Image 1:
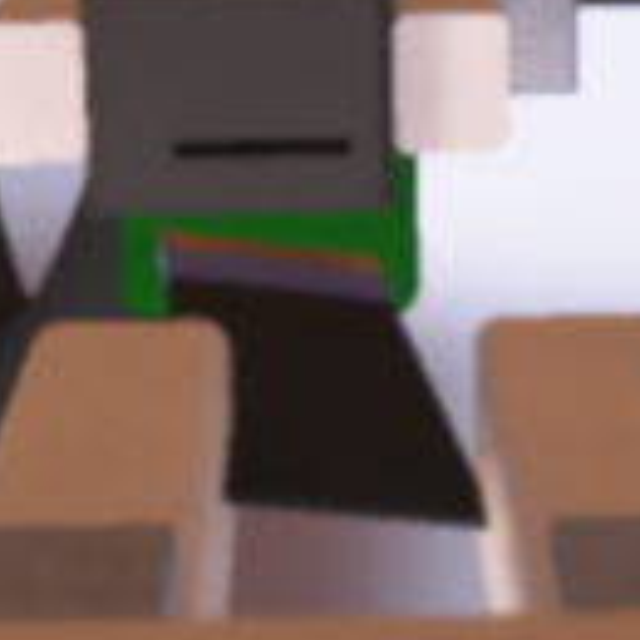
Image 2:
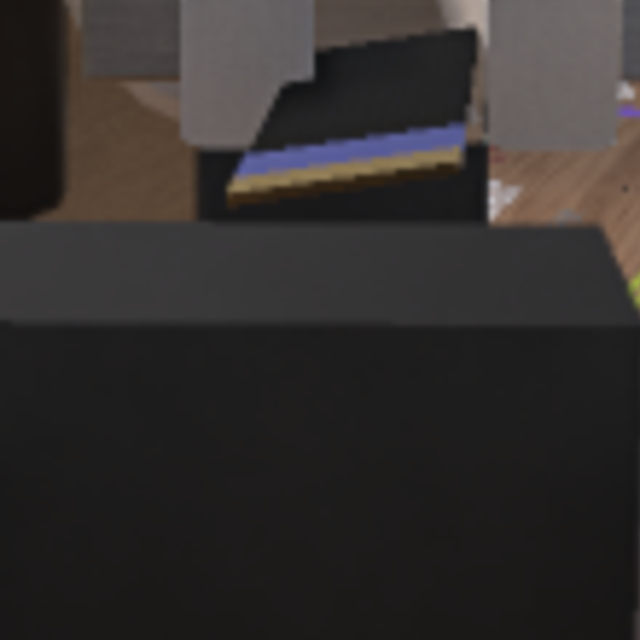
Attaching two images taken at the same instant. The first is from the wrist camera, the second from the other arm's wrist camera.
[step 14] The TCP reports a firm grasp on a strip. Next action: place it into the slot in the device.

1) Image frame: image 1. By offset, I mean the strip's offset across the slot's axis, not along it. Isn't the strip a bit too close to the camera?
Yes
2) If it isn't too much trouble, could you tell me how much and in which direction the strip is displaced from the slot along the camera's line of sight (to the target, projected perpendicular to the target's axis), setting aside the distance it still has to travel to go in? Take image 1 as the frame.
4.4 mm toward the camera
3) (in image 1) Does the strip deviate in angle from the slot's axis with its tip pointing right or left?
Left
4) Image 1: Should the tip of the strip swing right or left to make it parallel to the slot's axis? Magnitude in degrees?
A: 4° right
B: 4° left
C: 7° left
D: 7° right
D
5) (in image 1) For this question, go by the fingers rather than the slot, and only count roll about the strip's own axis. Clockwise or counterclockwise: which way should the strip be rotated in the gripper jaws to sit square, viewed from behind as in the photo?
Counterclockwise
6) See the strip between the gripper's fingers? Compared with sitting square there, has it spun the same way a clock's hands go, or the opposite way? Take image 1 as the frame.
It has spun the same way as a clock's hands, by 11°.
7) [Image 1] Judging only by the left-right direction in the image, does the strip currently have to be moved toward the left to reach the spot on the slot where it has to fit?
Yes
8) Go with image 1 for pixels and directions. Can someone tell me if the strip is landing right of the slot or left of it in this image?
It's landing right of it.
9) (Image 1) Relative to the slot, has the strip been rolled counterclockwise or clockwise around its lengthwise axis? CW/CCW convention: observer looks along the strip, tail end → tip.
Clockwise
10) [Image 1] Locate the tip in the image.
(266, 248)
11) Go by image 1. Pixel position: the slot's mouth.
(262, 147)
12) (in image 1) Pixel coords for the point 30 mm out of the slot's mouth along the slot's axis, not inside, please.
(253, 245)
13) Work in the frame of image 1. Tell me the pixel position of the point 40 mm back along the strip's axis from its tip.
(337, 475)
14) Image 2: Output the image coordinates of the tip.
(341, 184)
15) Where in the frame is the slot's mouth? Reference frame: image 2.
(336, 349)
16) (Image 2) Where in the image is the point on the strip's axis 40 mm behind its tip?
(384, 53)
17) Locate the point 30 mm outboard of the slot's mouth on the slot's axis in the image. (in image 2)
(324, 181)
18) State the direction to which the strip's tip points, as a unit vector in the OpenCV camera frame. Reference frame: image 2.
[-0.15, 0.17, -0.98]
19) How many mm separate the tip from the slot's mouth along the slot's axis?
43.1 mm
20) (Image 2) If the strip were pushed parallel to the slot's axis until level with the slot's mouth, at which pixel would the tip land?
(366, 425)
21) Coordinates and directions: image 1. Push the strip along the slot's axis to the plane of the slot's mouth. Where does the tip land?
(277, 106)
